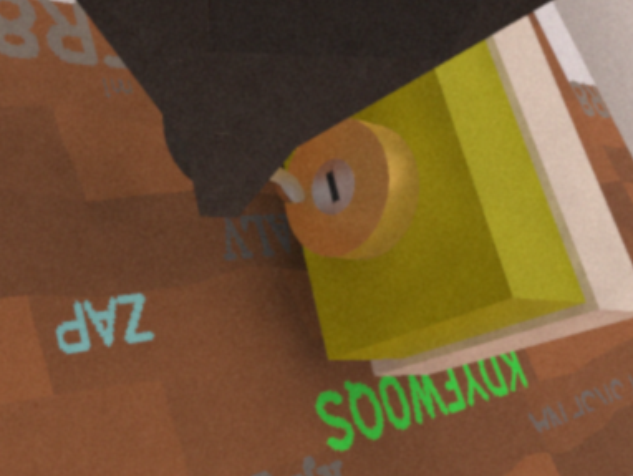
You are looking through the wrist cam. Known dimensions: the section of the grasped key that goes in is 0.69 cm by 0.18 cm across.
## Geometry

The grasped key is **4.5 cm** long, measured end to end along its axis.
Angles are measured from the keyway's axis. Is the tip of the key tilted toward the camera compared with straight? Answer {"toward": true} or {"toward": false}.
{"toward": false}
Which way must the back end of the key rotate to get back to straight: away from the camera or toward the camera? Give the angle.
Away from the camera, 5°
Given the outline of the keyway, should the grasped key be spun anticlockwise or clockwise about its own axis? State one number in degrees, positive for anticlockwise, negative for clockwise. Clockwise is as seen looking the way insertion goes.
6
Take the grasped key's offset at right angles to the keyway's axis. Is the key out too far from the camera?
Yes
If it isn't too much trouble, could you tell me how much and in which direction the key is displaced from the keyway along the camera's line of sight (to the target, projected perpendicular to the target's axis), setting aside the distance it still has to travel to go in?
8 mm away from the camera
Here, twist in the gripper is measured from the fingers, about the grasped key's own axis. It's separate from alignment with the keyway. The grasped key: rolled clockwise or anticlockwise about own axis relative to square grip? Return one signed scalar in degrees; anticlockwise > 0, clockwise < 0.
1
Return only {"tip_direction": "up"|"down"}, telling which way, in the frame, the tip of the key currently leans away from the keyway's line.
{"tip_direction": "down"}
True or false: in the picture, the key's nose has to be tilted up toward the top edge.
True
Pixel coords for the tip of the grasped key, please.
(301, 197)
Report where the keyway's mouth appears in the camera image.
(332, 186)
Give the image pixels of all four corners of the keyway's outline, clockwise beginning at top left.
(325, 174), (332, 169), (340, 199), (332, 203)
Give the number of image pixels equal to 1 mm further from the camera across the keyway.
3.2
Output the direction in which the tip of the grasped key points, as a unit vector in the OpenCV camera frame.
[0.70, 0.40, 0.59]
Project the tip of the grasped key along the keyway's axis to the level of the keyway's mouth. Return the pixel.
(305, 198)
